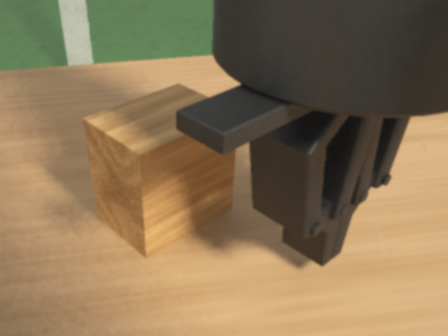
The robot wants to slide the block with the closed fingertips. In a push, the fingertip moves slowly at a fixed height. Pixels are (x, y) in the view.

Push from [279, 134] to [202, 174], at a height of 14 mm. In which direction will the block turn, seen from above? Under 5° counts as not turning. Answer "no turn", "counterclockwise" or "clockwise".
no turn
